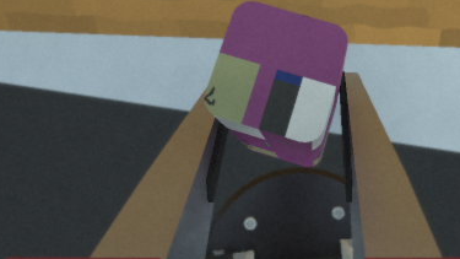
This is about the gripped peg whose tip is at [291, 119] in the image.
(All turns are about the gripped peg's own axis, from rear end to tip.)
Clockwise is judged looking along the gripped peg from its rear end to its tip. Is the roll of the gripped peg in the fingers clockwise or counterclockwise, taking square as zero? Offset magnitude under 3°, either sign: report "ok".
Clockwise
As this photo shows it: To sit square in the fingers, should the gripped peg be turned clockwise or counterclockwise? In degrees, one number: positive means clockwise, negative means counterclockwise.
-16
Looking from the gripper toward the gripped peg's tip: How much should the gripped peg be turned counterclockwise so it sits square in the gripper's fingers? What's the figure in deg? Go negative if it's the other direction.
16
